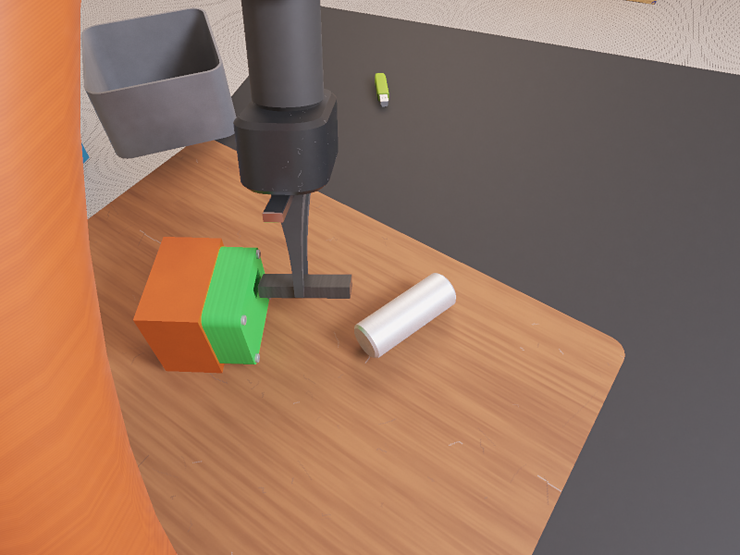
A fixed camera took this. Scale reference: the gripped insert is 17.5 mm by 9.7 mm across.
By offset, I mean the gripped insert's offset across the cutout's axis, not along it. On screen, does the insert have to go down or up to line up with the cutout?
Up
